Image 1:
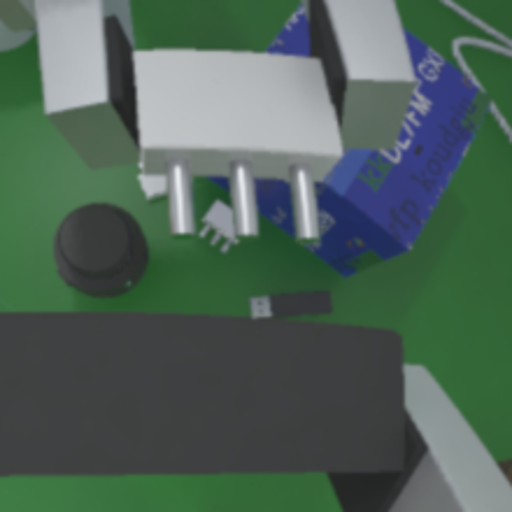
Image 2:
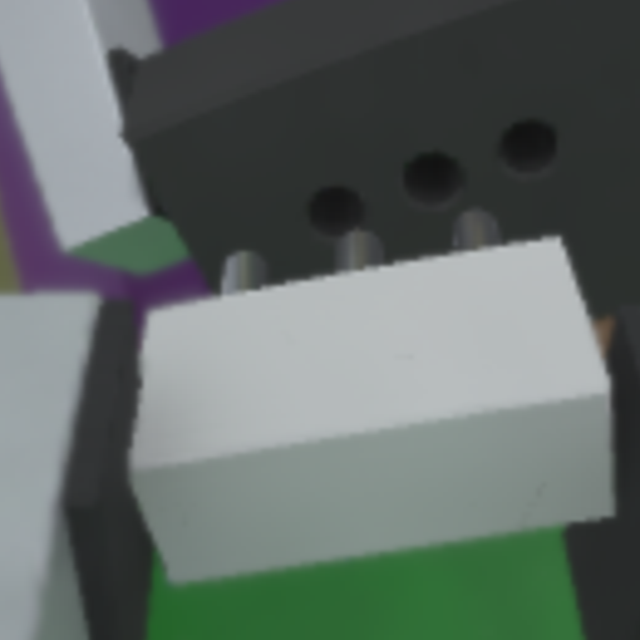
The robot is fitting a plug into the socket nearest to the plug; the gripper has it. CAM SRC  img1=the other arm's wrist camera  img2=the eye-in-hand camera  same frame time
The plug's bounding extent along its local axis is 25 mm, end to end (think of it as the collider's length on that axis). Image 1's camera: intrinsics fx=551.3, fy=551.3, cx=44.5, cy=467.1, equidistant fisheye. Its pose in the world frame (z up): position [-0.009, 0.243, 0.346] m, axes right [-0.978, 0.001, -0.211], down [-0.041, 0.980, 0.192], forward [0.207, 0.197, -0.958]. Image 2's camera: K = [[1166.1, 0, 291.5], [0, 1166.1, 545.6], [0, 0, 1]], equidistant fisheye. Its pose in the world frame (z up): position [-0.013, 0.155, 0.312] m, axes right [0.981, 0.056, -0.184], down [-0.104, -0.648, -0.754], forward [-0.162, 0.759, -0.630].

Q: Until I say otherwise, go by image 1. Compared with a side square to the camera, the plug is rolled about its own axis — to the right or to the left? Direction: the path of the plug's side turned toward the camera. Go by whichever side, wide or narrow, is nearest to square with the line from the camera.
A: Right
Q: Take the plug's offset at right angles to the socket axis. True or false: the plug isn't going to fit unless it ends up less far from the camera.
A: False
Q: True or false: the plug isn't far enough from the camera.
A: True
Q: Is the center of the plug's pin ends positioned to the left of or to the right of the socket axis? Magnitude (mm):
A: Right, 6.2 mm
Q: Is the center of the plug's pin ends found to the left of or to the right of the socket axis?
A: Right
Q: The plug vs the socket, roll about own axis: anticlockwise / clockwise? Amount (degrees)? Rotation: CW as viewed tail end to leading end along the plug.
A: Clockwise, 10°
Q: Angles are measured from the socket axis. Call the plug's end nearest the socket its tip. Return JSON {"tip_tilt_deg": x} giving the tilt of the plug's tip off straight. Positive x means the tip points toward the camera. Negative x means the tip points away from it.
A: {"tip_tilt_deg": -2}
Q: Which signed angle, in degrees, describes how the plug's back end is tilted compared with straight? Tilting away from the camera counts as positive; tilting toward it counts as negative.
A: -2°
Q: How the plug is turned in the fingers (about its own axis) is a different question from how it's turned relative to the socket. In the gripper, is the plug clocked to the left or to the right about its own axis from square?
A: Right
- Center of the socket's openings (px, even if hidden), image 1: [202, 334]
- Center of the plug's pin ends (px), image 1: [246, 237]
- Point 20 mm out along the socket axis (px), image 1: [194, 186]
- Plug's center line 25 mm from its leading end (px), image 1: [227, 69]
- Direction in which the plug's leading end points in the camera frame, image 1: [0.02, 0.99, 0.12]
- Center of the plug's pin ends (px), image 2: [359, 249]
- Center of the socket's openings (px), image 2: [432, 182]
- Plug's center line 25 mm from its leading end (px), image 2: [376, 491]
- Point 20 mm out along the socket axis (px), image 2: [461, 332]
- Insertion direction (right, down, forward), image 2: [0.00, -0.73, 0.69]
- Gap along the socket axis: 12.0 mm
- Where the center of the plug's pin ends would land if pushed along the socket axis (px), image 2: [352, 168]
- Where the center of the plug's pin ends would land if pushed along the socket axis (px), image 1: [252, 332]
